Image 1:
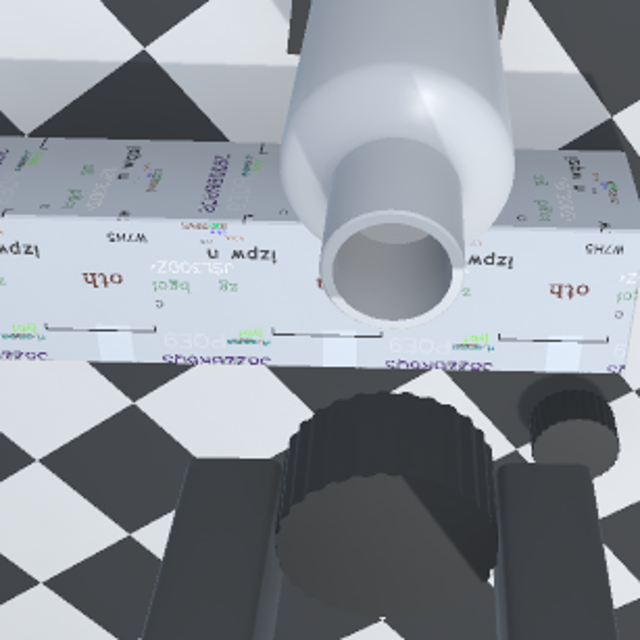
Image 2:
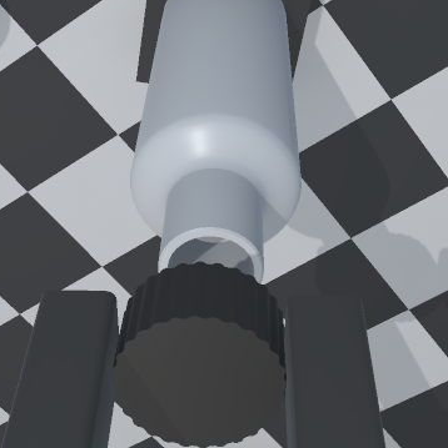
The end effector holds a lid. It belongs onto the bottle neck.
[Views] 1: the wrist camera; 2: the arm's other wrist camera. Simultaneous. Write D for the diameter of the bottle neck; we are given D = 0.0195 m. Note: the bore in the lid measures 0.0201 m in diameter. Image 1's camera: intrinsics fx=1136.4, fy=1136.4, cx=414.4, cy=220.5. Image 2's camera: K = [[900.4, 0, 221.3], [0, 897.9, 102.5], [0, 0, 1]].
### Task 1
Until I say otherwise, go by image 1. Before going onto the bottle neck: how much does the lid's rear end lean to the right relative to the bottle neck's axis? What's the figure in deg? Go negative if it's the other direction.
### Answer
0.7

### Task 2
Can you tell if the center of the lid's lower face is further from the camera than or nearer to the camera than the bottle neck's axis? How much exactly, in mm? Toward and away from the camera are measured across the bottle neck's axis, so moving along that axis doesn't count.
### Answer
Further, 10.0 mm

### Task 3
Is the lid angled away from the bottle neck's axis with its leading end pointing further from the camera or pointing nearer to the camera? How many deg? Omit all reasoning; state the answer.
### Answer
Nearer, 2.6 deg
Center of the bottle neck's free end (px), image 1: (392, 273)
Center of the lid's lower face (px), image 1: (389, 466)
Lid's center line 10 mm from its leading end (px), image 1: (387, 534)
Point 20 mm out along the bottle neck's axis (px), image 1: (388, 372)
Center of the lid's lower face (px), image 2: (203, 327)
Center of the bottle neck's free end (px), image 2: (210, 271)
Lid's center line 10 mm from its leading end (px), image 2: (199, 374)
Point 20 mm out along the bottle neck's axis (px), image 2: (206, 350)
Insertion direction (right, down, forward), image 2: [0.03, -0.49, 0.87]
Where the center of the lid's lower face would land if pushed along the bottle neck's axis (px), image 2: (209, 227)
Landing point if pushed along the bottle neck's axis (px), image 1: (394, 332)
